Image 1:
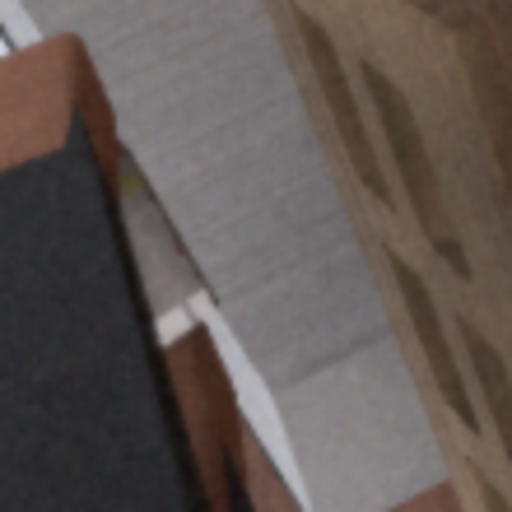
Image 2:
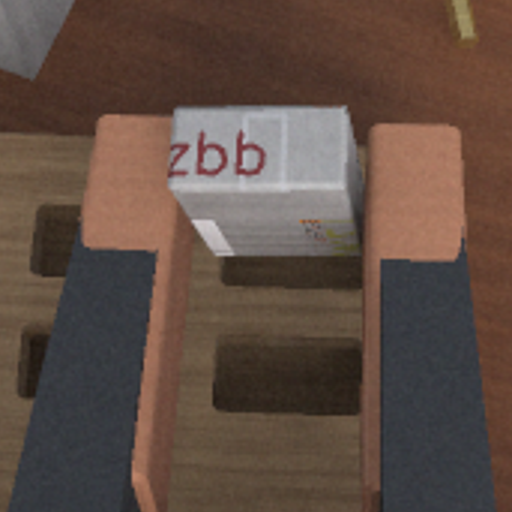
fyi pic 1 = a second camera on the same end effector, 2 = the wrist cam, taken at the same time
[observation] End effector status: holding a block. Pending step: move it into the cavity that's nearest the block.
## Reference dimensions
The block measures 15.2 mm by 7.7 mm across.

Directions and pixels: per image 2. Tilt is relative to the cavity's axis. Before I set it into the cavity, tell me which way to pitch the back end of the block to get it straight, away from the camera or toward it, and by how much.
Away from the camera by 2°

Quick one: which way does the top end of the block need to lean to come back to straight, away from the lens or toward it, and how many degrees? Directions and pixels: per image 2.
Away from the lens, 2°

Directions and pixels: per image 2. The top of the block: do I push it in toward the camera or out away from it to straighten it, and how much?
Out away from the camera, 2 degrees

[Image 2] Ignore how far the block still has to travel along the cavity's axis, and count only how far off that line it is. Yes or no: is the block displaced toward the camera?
Yes

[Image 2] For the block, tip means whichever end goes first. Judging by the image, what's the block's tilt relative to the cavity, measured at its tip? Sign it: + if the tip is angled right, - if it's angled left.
6°

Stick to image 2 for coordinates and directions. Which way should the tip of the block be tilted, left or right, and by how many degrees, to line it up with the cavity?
Left, 6 degrees

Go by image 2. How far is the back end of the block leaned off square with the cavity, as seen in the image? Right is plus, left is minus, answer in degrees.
-6°
